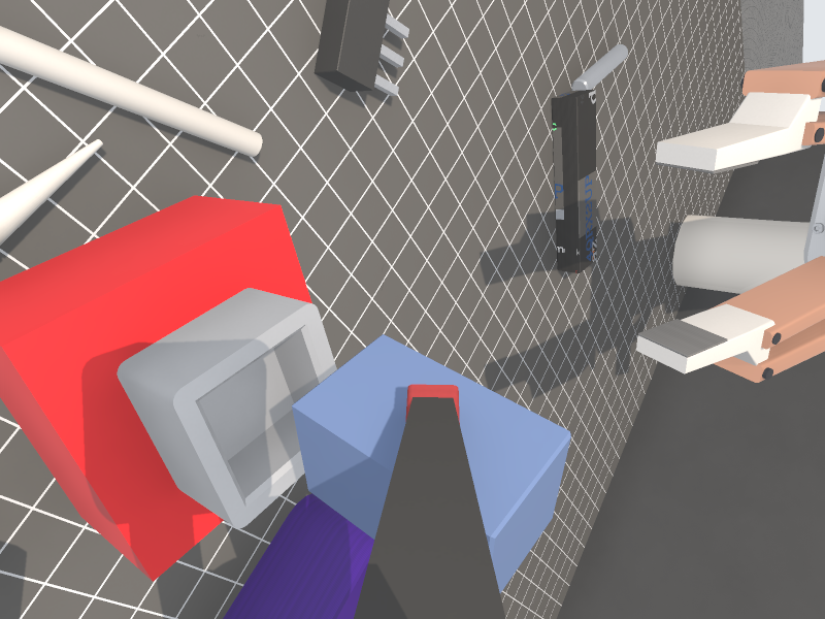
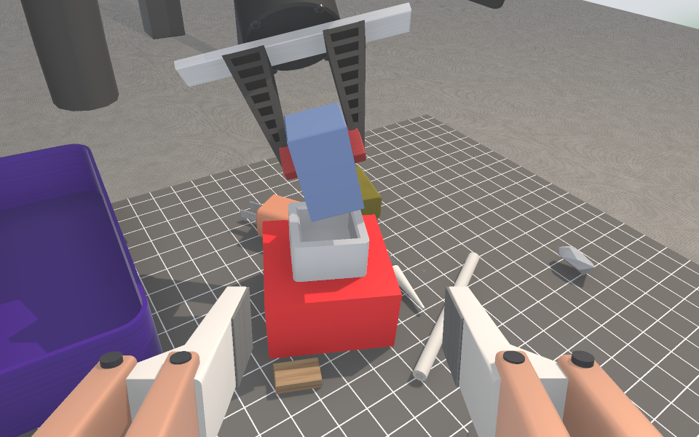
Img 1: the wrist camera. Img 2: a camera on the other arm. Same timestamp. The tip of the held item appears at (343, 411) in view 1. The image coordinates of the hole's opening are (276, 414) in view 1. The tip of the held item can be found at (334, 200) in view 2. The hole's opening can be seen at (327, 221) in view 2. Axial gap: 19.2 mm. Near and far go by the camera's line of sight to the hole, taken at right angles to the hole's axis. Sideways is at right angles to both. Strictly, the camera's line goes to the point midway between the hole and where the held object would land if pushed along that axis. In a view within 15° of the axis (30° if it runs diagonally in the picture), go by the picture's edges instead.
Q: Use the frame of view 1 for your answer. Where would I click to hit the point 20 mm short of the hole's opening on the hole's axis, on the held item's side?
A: (330, 438)

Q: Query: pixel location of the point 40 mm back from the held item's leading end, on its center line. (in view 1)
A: (486, 500)

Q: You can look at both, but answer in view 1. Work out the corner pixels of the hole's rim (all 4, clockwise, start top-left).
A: (202, 402), (304, 330), (335, 424), (248, 500)

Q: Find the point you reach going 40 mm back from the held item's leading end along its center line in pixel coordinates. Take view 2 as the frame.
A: (318, 137)

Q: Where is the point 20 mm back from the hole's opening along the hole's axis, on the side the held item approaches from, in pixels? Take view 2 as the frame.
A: (327, 193)

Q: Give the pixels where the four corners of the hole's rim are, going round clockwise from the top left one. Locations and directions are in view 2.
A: (298, 207), (349, 204), (357, 236), (302, 240)

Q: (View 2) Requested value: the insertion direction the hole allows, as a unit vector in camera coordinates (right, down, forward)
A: [-0.04, 0.80, 0.60]

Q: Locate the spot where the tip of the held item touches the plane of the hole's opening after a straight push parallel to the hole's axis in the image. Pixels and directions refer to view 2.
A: (333, 228)

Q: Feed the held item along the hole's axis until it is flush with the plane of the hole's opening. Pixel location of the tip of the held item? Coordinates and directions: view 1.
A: (291, 390)

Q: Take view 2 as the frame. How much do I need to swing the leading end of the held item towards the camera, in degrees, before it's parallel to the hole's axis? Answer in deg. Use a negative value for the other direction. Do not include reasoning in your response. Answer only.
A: +1.5

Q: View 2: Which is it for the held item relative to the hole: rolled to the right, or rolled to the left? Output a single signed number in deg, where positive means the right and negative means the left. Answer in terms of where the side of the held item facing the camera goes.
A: 0.0

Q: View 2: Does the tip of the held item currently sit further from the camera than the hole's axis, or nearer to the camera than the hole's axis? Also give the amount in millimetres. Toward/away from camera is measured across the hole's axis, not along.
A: Nearer, 5.8 mm

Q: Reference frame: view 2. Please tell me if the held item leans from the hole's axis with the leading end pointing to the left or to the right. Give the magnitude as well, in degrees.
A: Right, 13.4°

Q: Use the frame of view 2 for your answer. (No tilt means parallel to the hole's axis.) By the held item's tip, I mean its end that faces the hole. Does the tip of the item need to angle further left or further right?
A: Further left

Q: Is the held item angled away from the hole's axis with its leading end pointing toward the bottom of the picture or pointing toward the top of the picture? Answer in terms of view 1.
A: Up

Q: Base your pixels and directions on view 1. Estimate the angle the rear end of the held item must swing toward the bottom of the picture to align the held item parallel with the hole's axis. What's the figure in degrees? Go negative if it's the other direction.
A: -8.2
